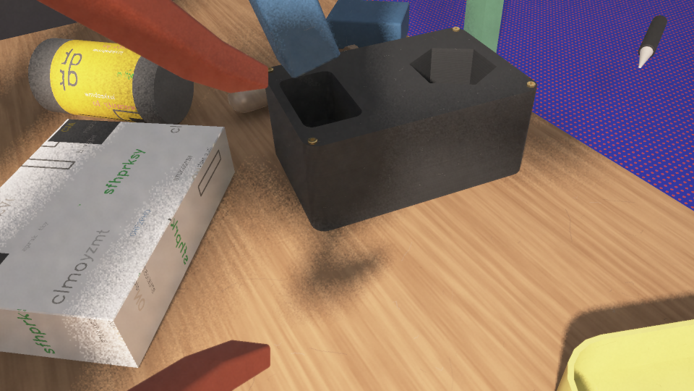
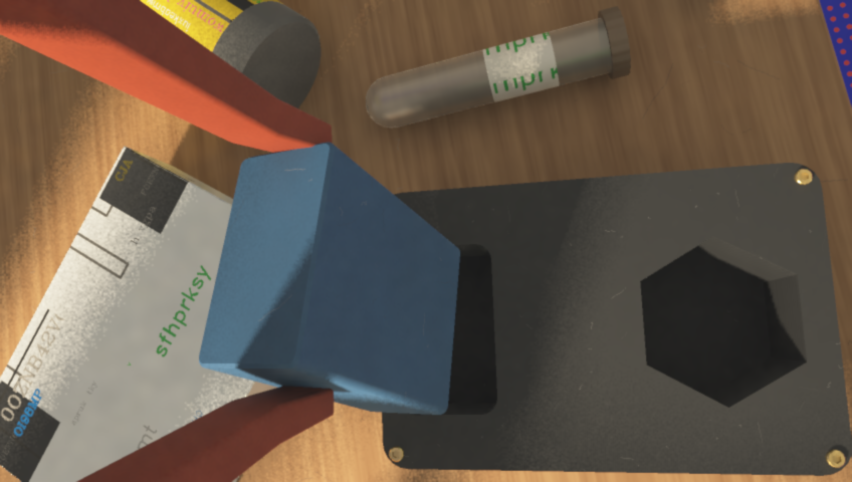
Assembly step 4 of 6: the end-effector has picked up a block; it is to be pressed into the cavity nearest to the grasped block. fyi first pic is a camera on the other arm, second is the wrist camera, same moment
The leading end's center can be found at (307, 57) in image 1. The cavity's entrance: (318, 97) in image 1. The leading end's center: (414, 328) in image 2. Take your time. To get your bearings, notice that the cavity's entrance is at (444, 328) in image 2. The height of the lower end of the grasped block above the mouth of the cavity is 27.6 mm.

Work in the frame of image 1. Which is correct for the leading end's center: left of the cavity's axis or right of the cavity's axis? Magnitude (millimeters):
5 mm left
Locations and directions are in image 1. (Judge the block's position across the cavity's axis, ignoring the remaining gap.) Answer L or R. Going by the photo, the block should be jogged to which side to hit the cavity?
R
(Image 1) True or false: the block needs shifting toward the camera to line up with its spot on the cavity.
False
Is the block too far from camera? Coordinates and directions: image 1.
No
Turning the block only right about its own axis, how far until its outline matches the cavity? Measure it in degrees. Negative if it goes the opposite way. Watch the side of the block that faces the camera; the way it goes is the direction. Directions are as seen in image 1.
2
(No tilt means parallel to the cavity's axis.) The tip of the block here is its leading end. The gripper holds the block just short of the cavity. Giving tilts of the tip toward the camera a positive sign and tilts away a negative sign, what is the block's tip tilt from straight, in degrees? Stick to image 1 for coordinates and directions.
+10°
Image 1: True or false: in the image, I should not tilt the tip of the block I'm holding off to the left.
False
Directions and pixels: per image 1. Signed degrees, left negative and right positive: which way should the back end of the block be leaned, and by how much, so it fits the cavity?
+19°
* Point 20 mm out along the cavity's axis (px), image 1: (316, 68)
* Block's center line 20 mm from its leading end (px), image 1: (292, 26)
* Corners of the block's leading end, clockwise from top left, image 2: (386, 255), (459, 249), (446, 412), (368, 409)
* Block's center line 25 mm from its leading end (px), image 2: (374, 307)
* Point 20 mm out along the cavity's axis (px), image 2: (433, 328)
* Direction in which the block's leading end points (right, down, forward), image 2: [0.46, 0.35, 0.81]
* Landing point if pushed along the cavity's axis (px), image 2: (431, 328)
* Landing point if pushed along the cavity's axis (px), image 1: (311, 98)
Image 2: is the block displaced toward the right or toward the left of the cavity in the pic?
toward the left
